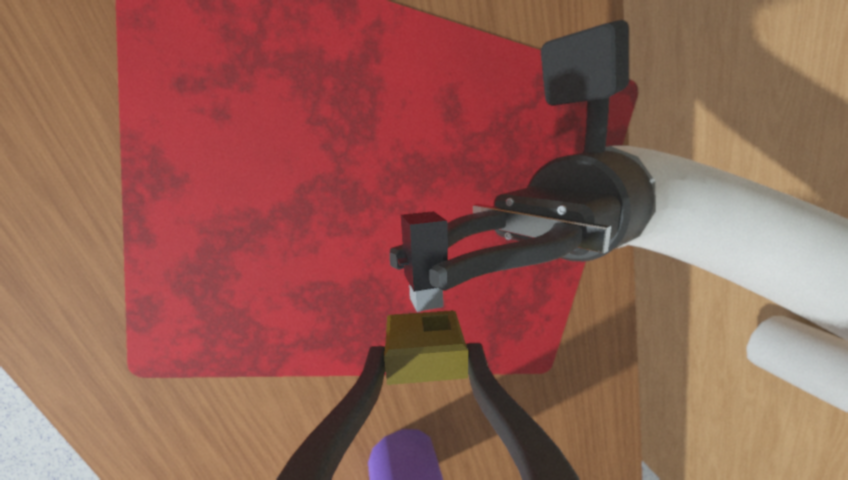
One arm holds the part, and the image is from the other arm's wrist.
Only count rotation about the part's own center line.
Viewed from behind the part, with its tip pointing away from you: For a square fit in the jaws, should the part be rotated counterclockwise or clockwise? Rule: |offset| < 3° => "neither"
counterclockwise
